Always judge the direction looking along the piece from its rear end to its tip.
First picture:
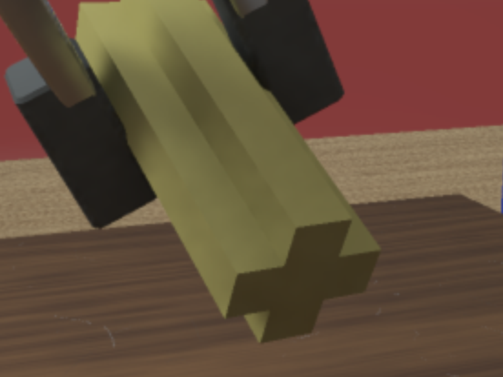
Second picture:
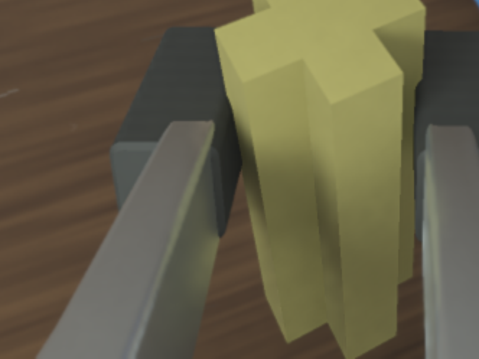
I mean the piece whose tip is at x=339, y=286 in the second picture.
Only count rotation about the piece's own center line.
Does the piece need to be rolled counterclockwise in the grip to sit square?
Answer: no

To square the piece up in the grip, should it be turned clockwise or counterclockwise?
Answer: clockwise
